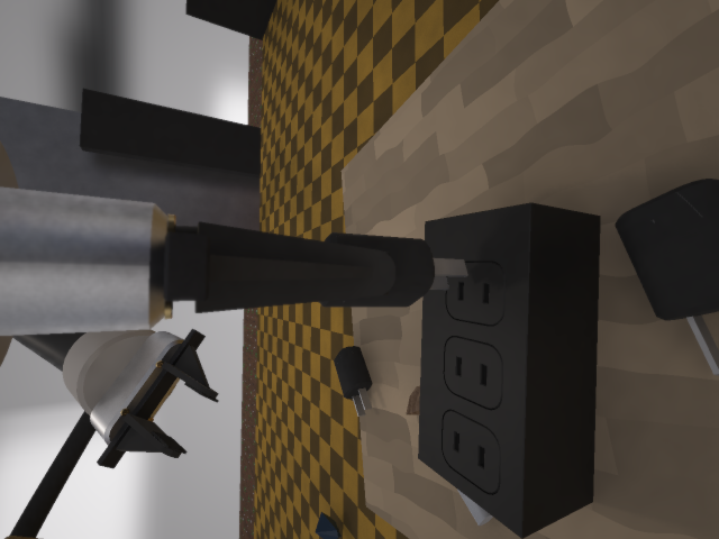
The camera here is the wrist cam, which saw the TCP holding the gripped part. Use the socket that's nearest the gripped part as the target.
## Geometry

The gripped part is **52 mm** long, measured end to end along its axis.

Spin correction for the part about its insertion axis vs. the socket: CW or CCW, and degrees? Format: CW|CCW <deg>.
CW 24.8
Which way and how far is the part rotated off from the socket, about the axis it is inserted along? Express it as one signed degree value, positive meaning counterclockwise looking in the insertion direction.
+24.8°
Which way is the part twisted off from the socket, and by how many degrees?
Counterclockwise, 24.8°
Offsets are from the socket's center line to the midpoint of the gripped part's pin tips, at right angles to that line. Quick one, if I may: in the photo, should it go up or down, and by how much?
Down, 6.3 mm
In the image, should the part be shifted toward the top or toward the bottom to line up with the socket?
Toward the bottom
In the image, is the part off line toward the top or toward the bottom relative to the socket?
Toward the top
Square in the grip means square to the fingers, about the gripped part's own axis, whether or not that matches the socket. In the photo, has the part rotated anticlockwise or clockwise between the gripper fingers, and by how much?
It has rotated 24.8° anticlockwise between the fingers.
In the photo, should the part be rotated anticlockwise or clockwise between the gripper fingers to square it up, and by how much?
It should be rotated 24.8° clockwise between the fingers.
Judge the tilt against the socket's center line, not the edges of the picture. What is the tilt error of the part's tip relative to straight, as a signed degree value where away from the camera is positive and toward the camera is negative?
-9.2°
